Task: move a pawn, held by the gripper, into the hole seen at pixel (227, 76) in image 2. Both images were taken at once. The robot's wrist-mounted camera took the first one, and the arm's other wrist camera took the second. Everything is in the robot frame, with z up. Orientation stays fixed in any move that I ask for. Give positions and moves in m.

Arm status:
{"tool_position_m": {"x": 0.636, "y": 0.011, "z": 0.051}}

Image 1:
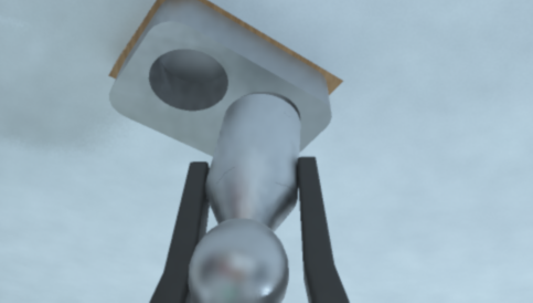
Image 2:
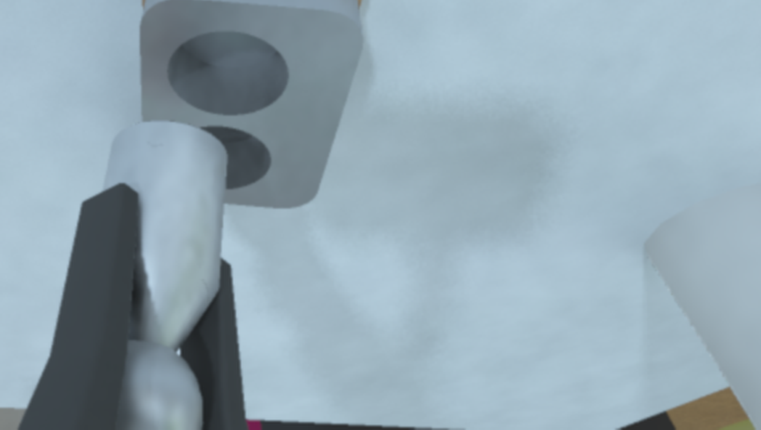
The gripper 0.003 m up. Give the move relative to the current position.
{"x": 0.000, "y": 0.000, "z": 0.003}
